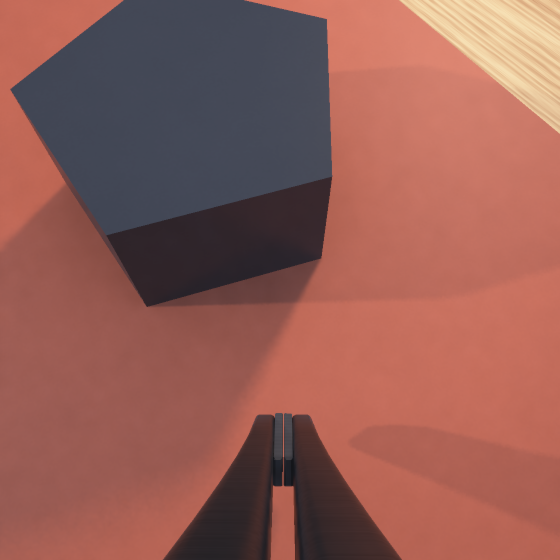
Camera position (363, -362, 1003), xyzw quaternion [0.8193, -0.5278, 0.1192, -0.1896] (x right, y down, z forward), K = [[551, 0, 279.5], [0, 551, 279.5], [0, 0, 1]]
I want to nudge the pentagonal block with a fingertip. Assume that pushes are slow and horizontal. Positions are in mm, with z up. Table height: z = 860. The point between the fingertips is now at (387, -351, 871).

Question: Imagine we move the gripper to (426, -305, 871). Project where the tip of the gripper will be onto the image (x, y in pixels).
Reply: (189, 225)

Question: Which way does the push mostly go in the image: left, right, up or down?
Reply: up

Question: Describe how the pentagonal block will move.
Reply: It slides, and turns clockwise by about 10° (seen from above).

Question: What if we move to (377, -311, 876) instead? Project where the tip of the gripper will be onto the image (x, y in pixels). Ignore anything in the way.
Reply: (109, 386)

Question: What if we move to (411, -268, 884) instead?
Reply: (27, 195)
